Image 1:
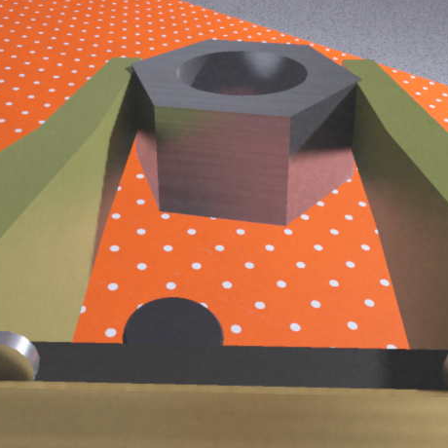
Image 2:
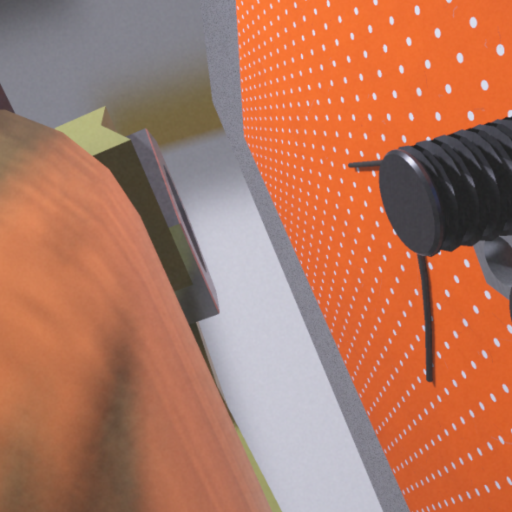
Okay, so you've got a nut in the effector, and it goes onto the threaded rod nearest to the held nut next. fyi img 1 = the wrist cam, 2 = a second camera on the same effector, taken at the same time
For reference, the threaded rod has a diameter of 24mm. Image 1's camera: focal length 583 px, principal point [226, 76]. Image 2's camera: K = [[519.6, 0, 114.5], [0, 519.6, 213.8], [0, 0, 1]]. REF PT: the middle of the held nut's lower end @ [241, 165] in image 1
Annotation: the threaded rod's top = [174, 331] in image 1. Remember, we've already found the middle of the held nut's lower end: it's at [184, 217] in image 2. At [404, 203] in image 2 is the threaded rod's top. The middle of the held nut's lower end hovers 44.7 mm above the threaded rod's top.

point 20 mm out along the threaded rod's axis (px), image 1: [181, 261]
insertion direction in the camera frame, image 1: [-0.11, 0.92, 0.38]
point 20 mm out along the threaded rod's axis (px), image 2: [309, 229]
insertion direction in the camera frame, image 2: [0.96, -0.27, -0.10]
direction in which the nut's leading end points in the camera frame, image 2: [0.92, -0.37, -0.16]
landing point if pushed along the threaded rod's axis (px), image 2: [396, 158]
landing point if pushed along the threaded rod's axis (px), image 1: [217, 332]

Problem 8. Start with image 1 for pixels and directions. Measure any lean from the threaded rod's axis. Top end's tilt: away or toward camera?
away

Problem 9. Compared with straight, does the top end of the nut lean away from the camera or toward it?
away

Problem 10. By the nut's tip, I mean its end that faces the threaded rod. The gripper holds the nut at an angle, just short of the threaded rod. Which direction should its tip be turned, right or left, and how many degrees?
Left, 6.6 degrees

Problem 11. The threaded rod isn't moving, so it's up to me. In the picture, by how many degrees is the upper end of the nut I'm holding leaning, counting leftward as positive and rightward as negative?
6.6°

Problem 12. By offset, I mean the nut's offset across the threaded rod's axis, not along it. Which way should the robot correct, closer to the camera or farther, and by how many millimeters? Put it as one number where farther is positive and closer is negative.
-1.3 mm

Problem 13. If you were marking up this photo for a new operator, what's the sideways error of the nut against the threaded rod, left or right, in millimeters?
Right, 9.9 mm

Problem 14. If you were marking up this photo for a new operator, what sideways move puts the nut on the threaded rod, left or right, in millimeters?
Left, 9.9 mm

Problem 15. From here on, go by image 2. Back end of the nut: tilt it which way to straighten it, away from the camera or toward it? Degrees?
Toward the camera, 4.2°
